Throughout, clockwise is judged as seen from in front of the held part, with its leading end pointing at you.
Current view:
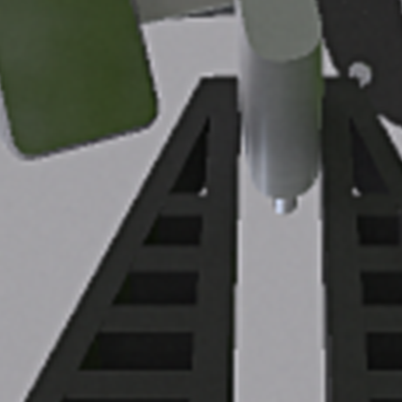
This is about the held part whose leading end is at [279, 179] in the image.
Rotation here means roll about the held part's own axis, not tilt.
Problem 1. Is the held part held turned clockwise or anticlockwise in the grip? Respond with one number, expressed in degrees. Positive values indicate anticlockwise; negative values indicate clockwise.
-11
